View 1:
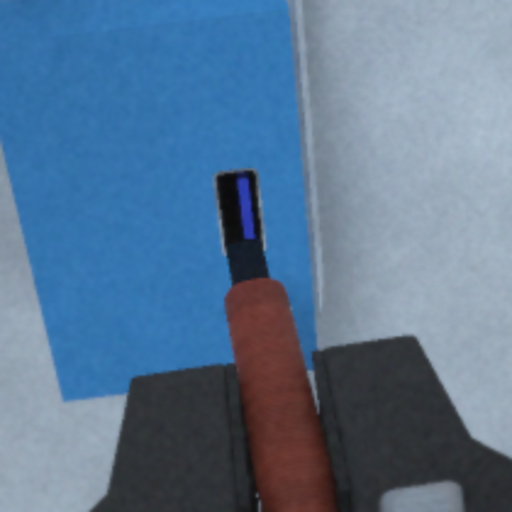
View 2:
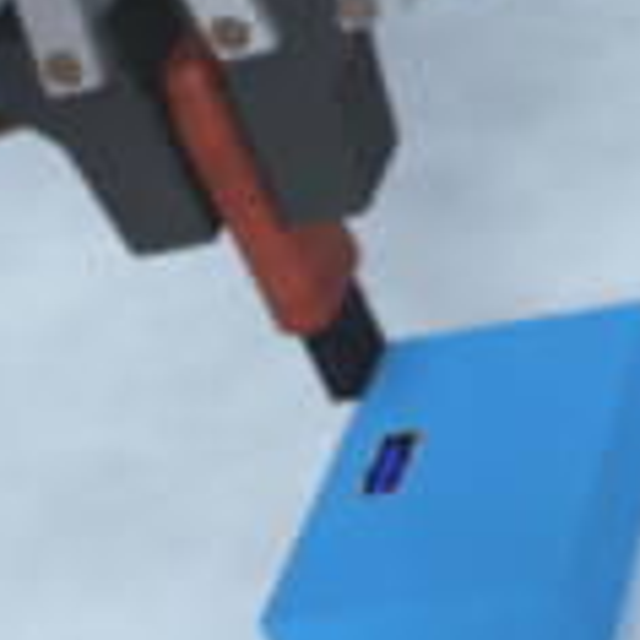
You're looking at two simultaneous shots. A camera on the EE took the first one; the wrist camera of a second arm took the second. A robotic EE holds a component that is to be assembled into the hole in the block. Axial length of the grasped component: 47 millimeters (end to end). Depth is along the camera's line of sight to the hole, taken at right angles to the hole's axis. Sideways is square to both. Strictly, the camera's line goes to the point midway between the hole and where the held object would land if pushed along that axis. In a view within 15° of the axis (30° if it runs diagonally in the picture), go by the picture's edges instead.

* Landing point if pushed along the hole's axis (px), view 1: [242, 229]
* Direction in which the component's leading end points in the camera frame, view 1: [-0.14, -0.52, 0.84]
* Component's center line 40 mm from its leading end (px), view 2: [225, 94]

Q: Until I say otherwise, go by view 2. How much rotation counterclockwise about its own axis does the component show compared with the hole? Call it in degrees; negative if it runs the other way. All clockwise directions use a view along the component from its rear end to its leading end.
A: 2
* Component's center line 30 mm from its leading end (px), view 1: [285, 448]

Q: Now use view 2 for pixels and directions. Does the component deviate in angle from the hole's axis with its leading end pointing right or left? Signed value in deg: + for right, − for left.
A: 2
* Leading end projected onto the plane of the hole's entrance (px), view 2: [395, 450]
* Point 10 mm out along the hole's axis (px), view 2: [361, 399]
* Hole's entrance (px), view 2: [390, 463]
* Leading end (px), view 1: [248, 279]
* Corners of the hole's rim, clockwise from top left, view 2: [384, 435], [422, 429], [396, 492], [357, 498]
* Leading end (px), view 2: [361, 375]

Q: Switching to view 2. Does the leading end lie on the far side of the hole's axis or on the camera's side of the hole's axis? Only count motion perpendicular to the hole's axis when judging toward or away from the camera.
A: Far side

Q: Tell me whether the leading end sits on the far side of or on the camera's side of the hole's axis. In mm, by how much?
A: Far side, 2.3 mm
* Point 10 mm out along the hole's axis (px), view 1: [245, 254]

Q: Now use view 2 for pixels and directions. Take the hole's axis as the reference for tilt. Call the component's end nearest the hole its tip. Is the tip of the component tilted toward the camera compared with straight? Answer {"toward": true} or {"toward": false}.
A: {"toward": true}

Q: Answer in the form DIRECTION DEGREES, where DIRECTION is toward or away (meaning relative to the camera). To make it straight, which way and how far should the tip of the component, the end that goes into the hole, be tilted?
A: away 3
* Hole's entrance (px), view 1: [240, 213]

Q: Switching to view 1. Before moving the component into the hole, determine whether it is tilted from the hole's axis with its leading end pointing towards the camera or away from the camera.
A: Towards

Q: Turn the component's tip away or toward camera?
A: away

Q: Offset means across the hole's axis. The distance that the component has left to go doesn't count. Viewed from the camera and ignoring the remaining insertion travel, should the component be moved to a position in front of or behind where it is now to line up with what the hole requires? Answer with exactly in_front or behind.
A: in_front

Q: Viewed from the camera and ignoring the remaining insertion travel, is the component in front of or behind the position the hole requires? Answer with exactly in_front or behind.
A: behind
